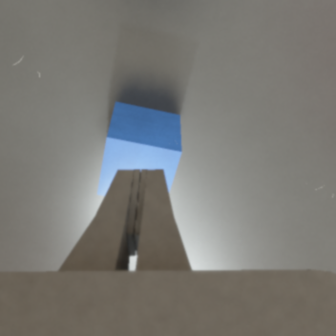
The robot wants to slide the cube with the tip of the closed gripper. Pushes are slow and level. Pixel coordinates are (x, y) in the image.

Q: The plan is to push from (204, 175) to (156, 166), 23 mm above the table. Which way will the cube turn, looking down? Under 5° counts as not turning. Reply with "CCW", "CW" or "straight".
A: CW
